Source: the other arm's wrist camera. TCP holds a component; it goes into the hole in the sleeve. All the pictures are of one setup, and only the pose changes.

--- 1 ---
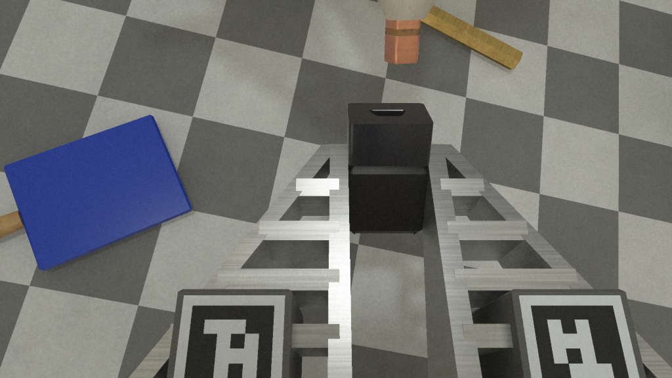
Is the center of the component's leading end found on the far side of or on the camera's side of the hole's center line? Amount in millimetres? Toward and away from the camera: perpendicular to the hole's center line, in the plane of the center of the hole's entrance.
camera's side, 0.1 mm

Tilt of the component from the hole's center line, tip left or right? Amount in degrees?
right, 1 degree

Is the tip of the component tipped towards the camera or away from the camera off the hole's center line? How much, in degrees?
towards, 1 degree

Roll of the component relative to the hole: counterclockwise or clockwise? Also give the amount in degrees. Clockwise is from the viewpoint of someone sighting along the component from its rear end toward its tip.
counterclockwise, 12 degrees
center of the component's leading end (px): [403, 61]
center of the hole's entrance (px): [388, 112]
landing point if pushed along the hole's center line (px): [399, 113]
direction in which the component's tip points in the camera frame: [0.01, 0.89, 0.45]

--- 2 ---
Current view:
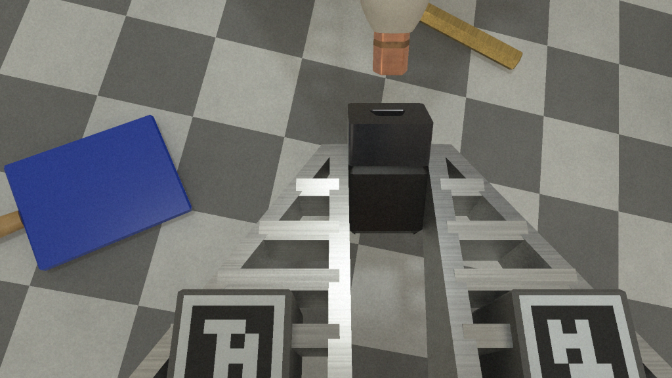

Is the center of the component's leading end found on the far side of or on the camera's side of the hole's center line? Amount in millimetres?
0.0 mm

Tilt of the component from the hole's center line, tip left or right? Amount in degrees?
0 degrees

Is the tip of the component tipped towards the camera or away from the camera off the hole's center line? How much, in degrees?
0 degrees

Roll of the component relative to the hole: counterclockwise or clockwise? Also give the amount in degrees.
0 degrees
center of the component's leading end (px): [390, 73]
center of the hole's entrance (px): [388, 112]
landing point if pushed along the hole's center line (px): [388, 112]
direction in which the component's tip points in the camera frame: [0.00, 0.88, 0.47]

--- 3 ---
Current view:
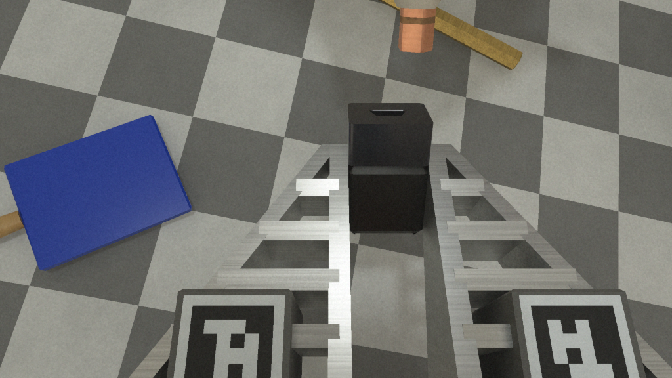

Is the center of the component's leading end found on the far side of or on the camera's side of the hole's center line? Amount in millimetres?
far side, 1.9 mm

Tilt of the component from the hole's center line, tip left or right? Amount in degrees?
0 degrees

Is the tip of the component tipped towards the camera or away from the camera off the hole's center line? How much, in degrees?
towards, 1 degree

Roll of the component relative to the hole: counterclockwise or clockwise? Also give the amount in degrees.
clockwise, 24 degrees
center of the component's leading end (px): [413, 50]
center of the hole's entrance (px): [388, 112]
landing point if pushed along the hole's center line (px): [408, 110]
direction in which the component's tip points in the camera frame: [0.00, 0.89, 0.45]

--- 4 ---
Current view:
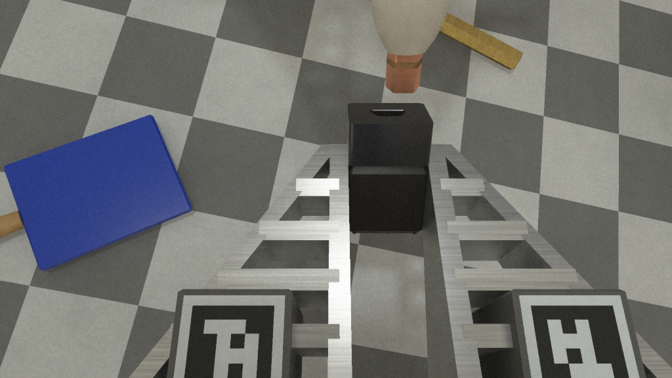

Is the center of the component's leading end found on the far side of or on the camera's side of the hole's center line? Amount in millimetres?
far side, 0.7 mm

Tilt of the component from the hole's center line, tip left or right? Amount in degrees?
left, 1 degree

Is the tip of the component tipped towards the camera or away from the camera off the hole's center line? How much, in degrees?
away, 9 degrees

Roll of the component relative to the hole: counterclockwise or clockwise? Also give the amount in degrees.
0 degrees
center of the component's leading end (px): [402, 89]
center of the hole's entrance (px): [388, 112]
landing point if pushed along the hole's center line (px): [401, 112]
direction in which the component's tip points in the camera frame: [0.01, 0.80, 0.60]

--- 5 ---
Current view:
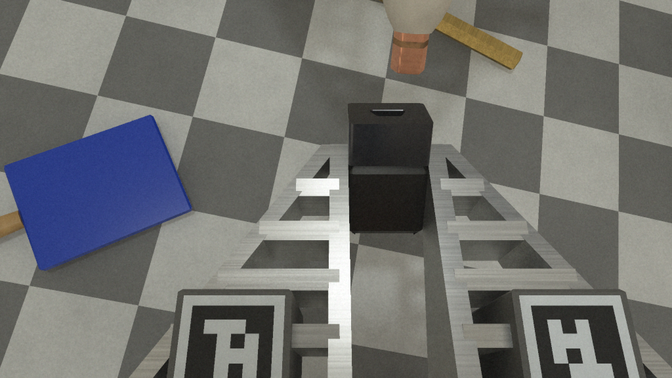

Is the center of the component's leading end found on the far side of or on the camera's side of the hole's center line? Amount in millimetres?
far side, 2.6 mm

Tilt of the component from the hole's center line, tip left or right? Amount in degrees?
left, 3 degrees

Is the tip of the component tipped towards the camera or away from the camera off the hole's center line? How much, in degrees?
away, 3 degrees

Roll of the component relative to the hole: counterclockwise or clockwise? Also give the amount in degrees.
clockwise, 3 degrees
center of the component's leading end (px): [407, 71]
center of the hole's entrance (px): [388, 112]
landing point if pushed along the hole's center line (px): [405, 109]
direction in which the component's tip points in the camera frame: [-0.04, 0.85, 0.52]

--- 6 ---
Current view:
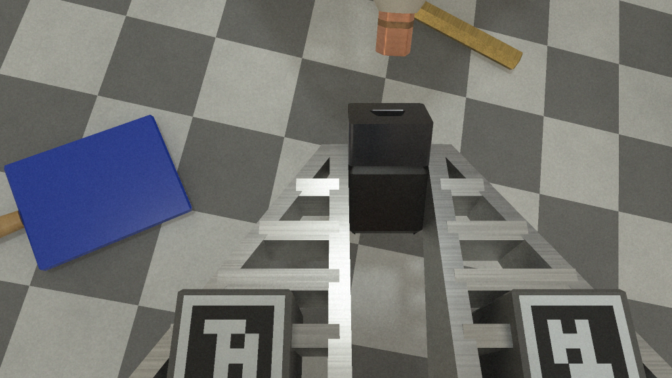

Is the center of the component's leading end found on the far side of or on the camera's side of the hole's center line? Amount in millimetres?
far side, 1.6 mm

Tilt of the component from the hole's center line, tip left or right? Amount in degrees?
left, 3 degrees

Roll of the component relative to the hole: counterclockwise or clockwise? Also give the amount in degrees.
0 degrees
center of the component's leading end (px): [393, 54]
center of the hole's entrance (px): [388, 112]
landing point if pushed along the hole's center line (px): [390, 110]
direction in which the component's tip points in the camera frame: [-0.05, 0.88, 0.47]
